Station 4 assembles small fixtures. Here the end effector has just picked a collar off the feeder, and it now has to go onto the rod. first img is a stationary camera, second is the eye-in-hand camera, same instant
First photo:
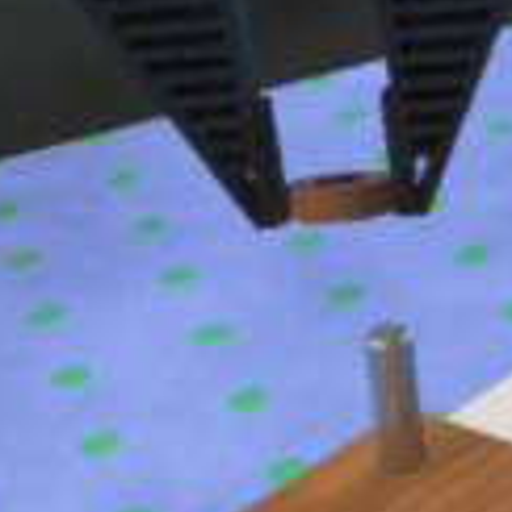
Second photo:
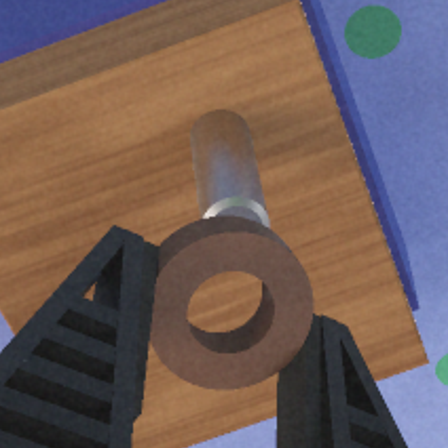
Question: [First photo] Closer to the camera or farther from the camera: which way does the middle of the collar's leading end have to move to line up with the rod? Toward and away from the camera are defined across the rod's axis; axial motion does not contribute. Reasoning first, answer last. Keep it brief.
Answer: The first photo: leading end at (342, 214), rod at (387, 332)
The second photo: leading end at (220, 293), rod at (236, 229)
Let g be the gap along the axis, d the offset away from the first photo's camera, and s the offset to the right in the first photo
s ≈ -5.5 mm
In the first photo it looks 21.5 mm out along the axis: 0.89 g + 0.45 d = 21.5
In the second photo it looks 6.7 mm out along the axis: 0.51 g - 0.72 d + 0.46 s = 6.7
Solving: g = 22.6 mm, d = 3.2 mm
=> closer
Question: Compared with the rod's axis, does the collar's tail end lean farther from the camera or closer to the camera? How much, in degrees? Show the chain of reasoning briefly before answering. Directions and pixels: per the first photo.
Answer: If it were straight, the collar would be seen about 67° from end-on
It's seen about 80° from end-on
Its tail end leans 80 - 67 = 13° farther from the camera, so its leading end points closer to the camera
=> 13° farther
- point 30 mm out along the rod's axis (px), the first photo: (370, 177)
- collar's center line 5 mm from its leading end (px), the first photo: (339, 186)
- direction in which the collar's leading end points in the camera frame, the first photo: [0.08, 0.99, 0.12]
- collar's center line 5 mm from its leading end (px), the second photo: (229, 309)
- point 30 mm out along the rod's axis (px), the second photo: (259, 367)
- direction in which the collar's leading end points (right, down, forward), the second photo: [-0.25, -0.38, 0.89]
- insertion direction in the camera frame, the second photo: [-0.13, -0.58, 0.81]
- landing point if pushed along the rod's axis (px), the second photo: (206, 195)
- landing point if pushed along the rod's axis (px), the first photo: (355, 328)
